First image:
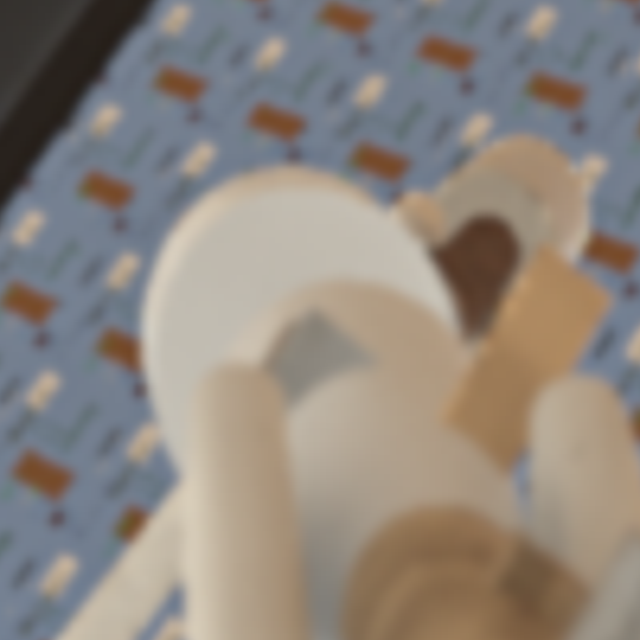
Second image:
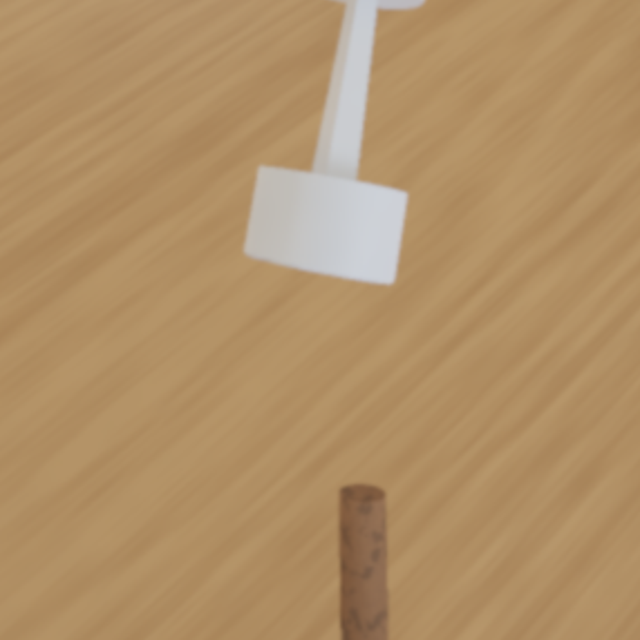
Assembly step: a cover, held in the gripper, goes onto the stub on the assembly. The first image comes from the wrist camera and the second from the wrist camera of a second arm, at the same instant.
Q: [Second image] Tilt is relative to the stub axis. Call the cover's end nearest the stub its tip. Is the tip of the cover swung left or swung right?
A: It's swung left.
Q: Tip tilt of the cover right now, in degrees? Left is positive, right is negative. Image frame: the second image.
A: +10.2°
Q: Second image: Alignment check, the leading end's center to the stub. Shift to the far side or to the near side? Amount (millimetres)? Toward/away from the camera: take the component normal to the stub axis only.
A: 3.2 mm to the far side
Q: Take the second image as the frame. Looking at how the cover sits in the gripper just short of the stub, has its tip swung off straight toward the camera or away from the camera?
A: Its tip has swung 7.6° toward the camera.
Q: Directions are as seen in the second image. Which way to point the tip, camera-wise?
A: Away from the camera.
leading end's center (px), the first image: (291, 336)
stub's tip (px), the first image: (427, 321)
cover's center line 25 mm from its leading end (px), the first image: (337, 423)
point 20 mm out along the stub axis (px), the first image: (396, 357)
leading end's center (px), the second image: (317, 268)
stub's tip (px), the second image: (362, 493)
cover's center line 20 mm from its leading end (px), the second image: (346, 93)
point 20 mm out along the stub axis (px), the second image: (359, 311)
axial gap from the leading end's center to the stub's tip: 25.3 mm
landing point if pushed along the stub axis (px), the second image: (321, 502)
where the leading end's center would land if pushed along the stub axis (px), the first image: (342, 294)
